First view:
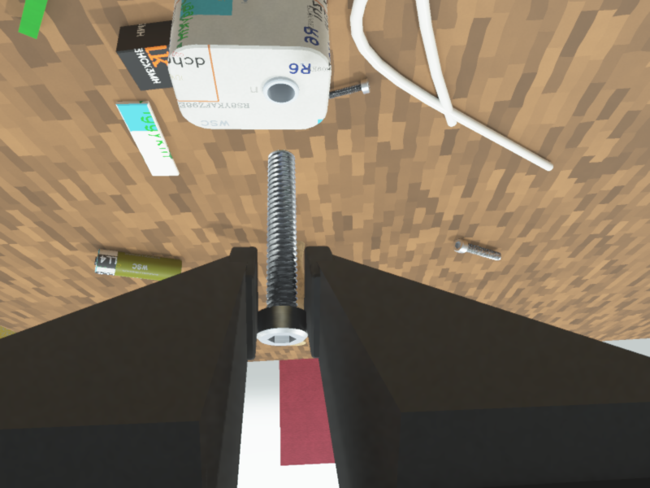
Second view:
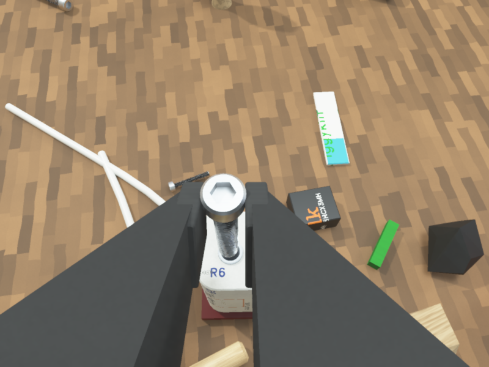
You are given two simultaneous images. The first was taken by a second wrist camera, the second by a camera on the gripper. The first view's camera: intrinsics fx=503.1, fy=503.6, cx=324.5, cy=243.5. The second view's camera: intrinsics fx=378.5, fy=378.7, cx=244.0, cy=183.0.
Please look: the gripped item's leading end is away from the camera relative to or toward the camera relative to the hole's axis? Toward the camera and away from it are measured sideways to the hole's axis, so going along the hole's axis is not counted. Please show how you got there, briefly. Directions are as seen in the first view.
The first view: tip at (281, 157), hole at (281, 93)
The second view: tip at (228, 247), hole at (230, 251)
Let g be the gap along the axis, d the offset away from the first view's camera, and s the offset to the right in the first view
s ≈ -0.1 mm
In the first view it looks 17.8 mm out along the axis: 0.75 g + 0.67 d = 17.8
In the second view it looks 1.4 mm out along the axis: 0.3 g + 0.95 d + 0.08 s = 1.4
Solving: g = 31.2 mm, d = -8.4 mm
Answer: Toward
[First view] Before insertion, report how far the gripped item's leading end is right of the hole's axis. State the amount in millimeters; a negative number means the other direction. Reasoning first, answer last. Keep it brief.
Tip at (281, 157), hole at (281, 93)
Gap along the axis ≈ 31.1 mm
Pushed straight in, it lands at (280, 75)
Its miss has a component of 0.2 px left
Scale that way ≈ 3.1 px/mm
Offset = 0.2 / 3.1 = 0.1 mm
Answer: -0.1
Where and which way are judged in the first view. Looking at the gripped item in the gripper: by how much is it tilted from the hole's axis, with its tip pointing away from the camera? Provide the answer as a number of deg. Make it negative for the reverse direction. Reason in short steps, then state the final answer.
If it were straight, the gripped item would be seen about 55° from end-on
It's seen about 53° from end-on
Its tail end leans 55 - 53 = 2° toward the camera, so its tip points away from the camera
Answer: 2
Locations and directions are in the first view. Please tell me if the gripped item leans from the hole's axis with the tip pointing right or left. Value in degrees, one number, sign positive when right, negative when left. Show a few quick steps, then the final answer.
Tip at (281, 157)
50 mm back along its center line: (281, 322)
If it were straight, that would be at (283, 325)
The difference has a component of 1.4 px left
At about 4.07 px/mm, that's 1.4 / 4.07 = 0.3 mm
Its tail end leans asin(0.3 / 50) = 0° that way
Answer: 0
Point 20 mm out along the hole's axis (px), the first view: (281, 142)
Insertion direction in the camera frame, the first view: [-0.05, -0.91, 0.42]
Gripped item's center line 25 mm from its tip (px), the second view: (226, 227)
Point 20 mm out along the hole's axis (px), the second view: (229, 237)
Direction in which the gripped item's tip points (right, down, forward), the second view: [-0.01, 0.43, 0.90]
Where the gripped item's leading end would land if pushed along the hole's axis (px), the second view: (230, 268)
